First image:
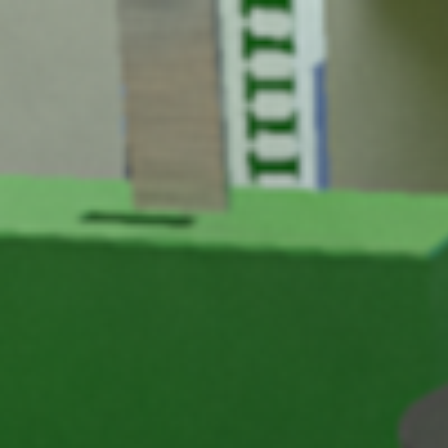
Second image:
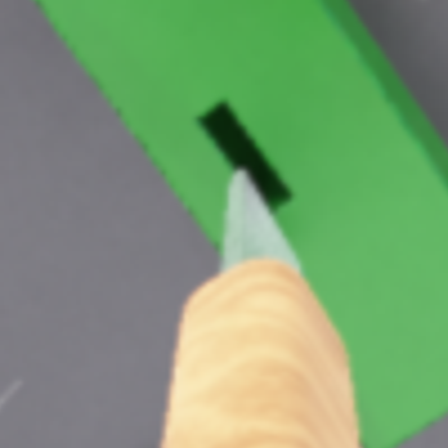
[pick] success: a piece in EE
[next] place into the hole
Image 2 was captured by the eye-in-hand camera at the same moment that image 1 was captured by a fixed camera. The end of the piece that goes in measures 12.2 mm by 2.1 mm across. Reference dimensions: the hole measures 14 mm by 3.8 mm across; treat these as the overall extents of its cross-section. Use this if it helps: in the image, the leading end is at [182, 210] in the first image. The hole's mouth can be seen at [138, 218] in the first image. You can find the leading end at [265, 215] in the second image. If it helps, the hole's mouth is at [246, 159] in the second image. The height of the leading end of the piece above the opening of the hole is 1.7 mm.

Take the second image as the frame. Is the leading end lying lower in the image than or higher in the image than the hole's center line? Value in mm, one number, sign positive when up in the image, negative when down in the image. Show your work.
Leading end at [265, 215], hole at [246, 159]
Gap along the axis ≈ 1.7 mm
Pushed straight in, it lands at [265, 212]
Its miss has a component of 52.8 px down in the image
Scale that way ≈ 8.54 px/mm
Offset = 52.8 / 8.54 = 6.2 mm
So: -6.2

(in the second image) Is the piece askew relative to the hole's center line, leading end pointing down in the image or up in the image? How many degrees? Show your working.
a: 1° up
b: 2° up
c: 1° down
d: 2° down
Leading end at [265, 215]
50 mm back along its center line: [265, 321]
If it were straight, that would be at [266, 336]
The difference has a component of 15.2 px up in the image
At about 10.3 px/mm, that's 15.2 / 10.3 = 1.5 mm
Its rear end leans asin(1.5 / 50) = 2° that way, so its leading end points down in the image
So: d
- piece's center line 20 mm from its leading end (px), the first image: [170, 37]
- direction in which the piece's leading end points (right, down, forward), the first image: [0.06, 0.91, 0.42]
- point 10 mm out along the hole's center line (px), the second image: [245, 177]
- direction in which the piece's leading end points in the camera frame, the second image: [0.00, -0.34, 0.94]
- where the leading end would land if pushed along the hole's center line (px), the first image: [182, 224]

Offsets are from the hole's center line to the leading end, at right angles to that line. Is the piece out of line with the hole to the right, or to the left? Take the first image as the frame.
right
